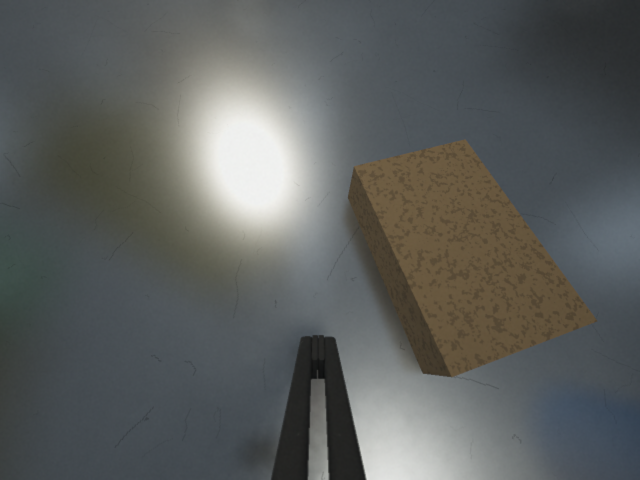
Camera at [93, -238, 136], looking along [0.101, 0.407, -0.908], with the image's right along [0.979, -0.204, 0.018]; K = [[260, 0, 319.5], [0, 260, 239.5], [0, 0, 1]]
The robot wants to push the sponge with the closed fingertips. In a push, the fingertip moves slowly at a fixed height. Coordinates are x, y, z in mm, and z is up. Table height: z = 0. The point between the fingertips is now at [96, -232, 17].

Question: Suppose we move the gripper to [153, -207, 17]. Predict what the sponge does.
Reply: It slides along with almost no turn.
